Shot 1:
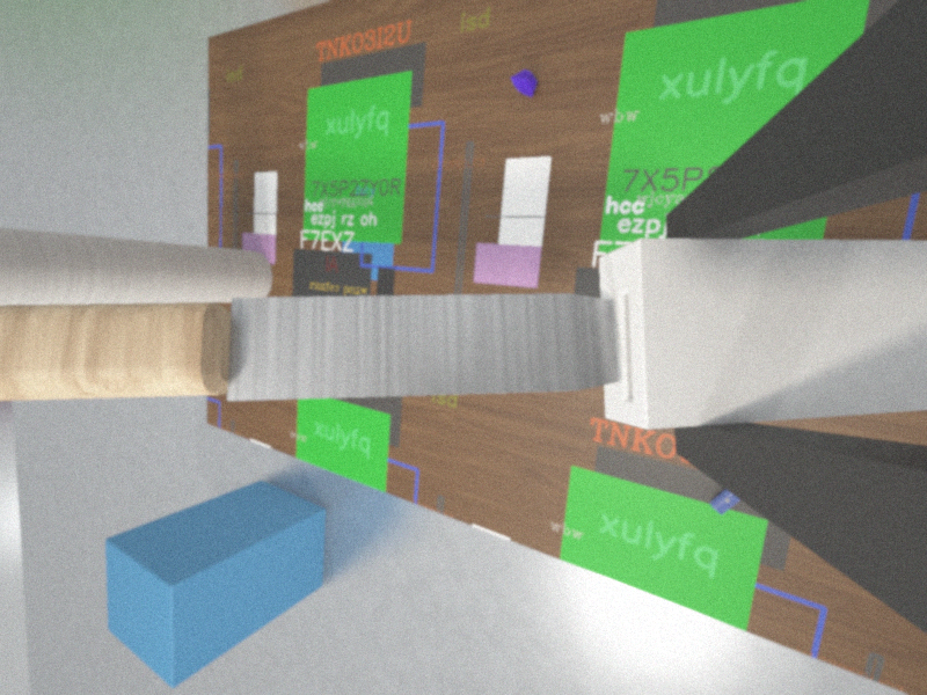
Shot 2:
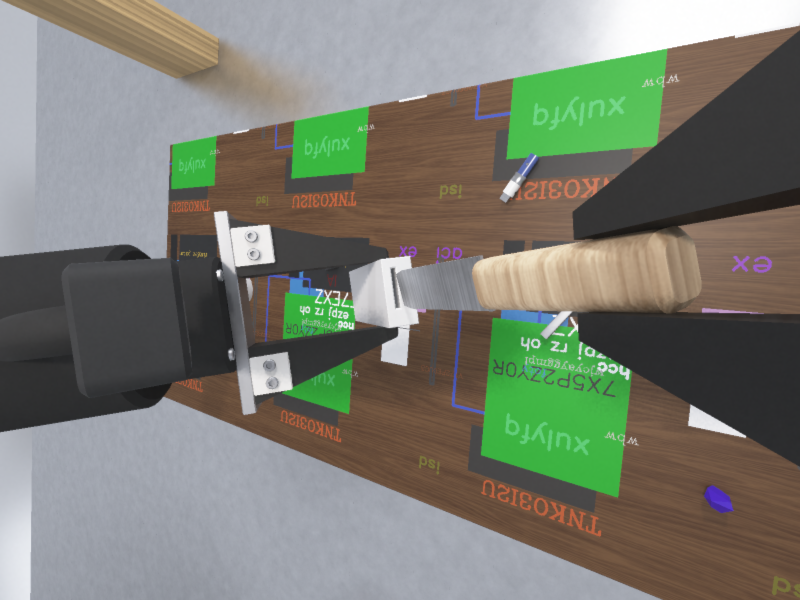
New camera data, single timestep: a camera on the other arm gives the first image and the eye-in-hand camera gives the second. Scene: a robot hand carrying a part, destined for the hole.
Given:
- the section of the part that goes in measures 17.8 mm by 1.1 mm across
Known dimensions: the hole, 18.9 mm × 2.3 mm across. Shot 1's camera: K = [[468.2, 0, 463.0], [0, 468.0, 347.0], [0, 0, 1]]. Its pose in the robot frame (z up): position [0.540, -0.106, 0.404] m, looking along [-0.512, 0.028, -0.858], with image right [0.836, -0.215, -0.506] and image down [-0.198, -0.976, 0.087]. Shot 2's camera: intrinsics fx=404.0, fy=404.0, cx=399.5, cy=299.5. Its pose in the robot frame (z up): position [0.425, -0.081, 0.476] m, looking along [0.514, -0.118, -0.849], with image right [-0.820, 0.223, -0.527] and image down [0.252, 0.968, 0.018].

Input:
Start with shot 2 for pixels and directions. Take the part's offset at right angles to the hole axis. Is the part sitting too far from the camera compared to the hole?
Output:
Yes
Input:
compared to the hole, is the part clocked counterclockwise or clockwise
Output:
counterclockwise
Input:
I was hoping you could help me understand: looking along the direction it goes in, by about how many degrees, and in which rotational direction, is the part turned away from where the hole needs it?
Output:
8° counterclockwise
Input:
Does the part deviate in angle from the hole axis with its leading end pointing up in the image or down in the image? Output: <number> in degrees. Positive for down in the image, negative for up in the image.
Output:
-1
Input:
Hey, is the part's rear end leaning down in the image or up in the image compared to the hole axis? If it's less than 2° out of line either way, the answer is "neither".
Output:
neither
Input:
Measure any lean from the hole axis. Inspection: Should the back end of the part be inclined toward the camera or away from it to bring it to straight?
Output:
The back end should be inclined 6° toward the camera.
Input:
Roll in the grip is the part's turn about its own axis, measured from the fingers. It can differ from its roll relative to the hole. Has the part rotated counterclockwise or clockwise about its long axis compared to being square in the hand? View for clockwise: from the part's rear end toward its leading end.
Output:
counterclockwise
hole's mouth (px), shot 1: x=625, y=345
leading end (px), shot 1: x=615, y=340
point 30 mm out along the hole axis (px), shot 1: x=461, y=351
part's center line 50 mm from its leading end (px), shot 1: x=337, y=346
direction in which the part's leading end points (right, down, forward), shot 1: [1.00, -0.02, 0.08]
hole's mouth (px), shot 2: x=395, y=288
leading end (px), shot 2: x=400, y=289
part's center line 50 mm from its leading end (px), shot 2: x=457, y=285
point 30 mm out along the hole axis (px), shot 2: x=418, y=285
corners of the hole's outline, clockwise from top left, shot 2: x=391, y=268, x=395, y=267, x=400, y=308, x=396, y=308
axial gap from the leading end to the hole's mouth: 1 mm
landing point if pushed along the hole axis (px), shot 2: x=399, y=289
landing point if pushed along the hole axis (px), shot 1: x=620, y=340
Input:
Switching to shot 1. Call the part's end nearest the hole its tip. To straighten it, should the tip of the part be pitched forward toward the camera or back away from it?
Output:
The tip should be pitched back away from the camera.
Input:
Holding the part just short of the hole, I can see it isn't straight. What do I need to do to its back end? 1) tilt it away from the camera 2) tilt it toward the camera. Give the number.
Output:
2
